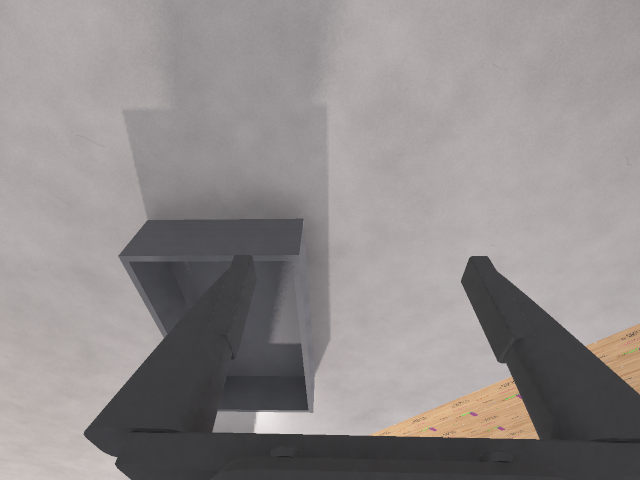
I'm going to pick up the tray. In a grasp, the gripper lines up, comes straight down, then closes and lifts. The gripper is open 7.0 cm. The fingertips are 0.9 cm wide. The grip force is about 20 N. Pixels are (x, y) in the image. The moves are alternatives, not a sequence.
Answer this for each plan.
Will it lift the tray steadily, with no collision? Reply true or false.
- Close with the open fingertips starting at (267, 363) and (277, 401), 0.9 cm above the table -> true
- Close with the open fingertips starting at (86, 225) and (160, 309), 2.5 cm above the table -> false
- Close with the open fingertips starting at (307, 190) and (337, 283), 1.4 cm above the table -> false
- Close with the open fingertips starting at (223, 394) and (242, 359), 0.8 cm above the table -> true
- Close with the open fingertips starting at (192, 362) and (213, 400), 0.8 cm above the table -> false
